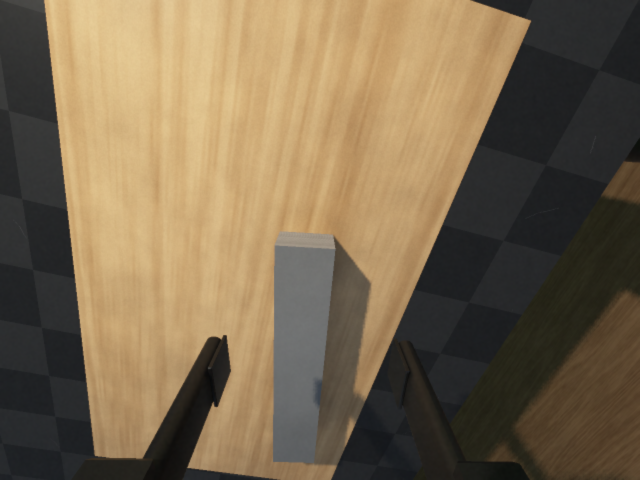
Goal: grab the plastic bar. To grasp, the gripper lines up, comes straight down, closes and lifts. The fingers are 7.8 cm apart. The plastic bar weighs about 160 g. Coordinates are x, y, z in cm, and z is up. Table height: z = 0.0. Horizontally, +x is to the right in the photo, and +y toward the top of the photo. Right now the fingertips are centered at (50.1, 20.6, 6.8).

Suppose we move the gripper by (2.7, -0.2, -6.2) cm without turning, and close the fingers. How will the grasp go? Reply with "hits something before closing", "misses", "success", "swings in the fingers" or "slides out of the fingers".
hits something before closing

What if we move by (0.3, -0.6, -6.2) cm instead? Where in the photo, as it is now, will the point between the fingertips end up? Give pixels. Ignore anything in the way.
(316, 293)

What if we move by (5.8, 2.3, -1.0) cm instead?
(427, 302)
